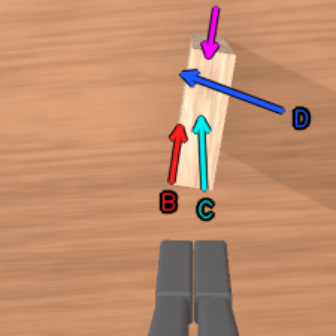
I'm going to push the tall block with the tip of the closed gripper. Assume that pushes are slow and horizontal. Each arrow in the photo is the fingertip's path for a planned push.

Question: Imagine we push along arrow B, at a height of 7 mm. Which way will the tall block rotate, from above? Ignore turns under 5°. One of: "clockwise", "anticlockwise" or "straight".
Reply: straight
